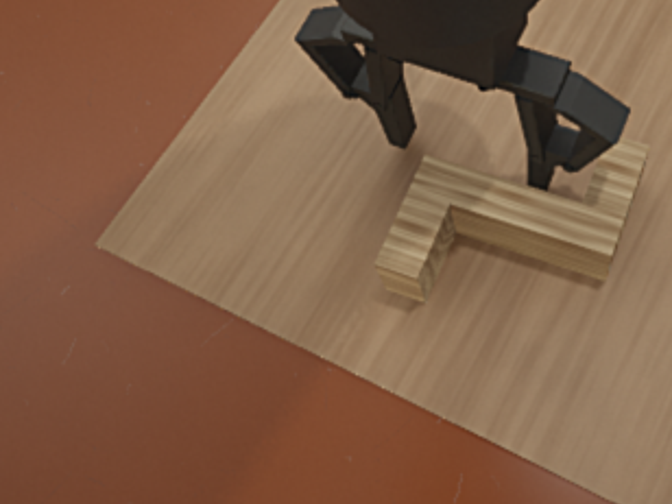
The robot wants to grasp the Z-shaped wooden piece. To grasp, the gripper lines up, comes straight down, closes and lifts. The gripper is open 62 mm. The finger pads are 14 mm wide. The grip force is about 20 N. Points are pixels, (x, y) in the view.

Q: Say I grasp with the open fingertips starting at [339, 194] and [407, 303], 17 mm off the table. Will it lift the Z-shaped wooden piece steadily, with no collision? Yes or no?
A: No
